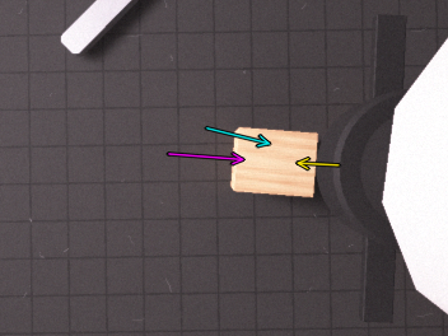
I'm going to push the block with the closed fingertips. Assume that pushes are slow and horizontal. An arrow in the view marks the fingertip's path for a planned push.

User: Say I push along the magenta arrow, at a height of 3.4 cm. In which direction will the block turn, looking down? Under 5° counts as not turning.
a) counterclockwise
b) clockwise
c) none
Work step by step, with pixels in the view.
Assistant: The push goes from [168, 153] to [242, 159].
In the view, it goes mostly right.
The center of mass is at [270, 161].
The push's line passes through the center of mass.
Pushing right, through the center of mass, slides it with almost no turn.
Answer: c
